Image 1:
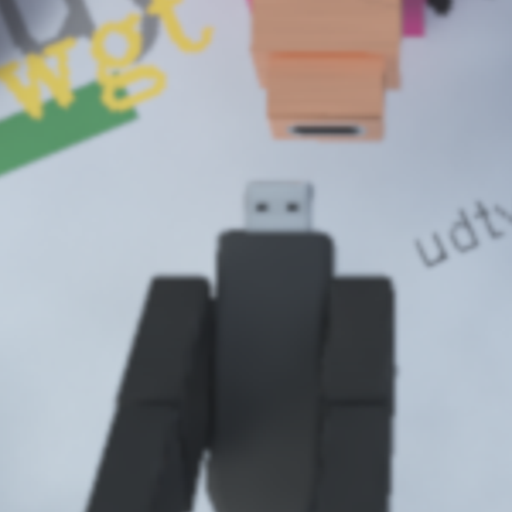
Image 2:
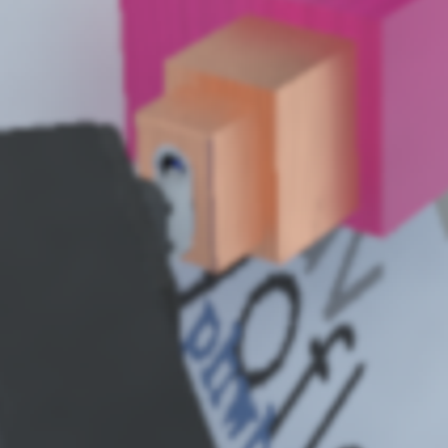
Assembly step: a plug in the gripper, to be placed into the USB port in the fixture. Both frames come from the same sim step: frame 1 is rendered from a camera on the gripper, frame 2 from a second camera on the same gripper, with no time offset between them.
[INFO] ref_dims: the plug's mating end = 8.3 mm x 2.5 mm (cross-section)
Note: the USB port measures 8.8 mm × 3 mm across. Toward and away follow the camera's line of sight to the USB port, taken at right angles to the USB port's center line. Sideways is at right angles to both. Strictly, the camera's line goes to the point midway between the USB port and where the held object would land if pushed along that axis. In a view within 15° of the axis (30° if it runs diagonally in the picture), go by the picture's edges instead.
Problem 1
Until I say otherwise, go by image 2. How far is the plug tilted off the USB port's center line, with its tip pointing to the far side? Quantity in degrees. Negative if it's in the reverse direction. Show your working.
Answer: Tip at (180,210)
10 mm back along its center line: (112,253)
If it were straight, that would be at (112,255)
The difference has a component of 0.6 px to the near side
At about 7.93 px/mm, that's 0.6 / 7.93 = 0.1 mm
Its back end leans asin(0.1 / 10) = 1° that way, so its tip points to the far side
Final answer: 1

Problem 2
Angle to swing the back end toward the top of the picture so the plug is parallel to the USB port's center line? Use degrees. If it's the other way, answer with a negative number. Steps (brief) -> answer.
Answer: Tip at (180,210)
10 mm back along its center line: (112,253)
If it were straight, that would be at (112,255)
The difference has a component of 1.0 px toward the top of the picture
At about 11.86 px/mm, that's 1.0 / 11.86 = 0.1 mm
Its back end leans asin(0.1 / 10) = 1° that way, so its tip points toward the bottom of the picture
Final answer: -1

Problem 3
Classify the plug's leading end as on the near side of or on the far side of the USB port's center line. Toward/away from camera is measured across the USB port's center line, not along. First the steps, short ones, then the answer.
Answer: Image 2: tip at (180,210), USB port at (173,194)
Image 1: tip at (279,183), USB port at (326,130)
Let g be the gap along the axis, d the offset away from image 2's camera, and s the offset downward in image 2
s ≈ 1.5 mm
In image 2 it looks 0.3 mm out along the axis: 0.7 g + 0.71 d = 0.3
In image 1 it looks 6.6 mm out along the axis: 0.94 g + 0.24 d - 0.24 s = 6.6
Solving: g = 9.8 mm, d = -9.2 mm
Final answer: near side
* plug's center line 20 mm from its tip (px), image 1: (272,344)
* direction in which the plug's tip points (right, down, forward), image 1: [0.02, -0.97, 0.23]
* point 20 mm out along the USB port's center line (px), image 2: (42,279)
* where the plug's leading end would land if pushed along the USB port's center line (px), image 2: (242,169)
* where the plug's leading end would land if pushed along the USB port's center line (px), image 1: (281,108)
